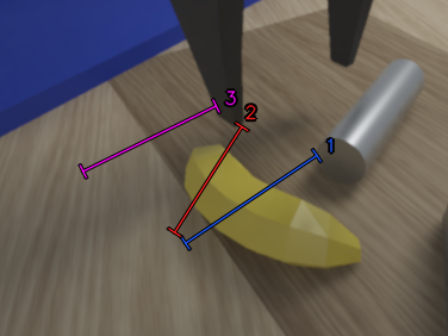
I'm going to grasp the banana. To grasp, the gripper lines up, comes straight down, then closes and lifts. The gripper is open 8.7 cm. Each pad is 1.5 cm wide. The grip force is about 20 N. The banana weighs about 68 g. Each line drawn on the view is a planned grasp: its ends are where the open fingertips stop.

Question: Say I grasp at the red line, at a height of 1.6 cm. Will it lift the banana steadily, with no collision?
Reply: No
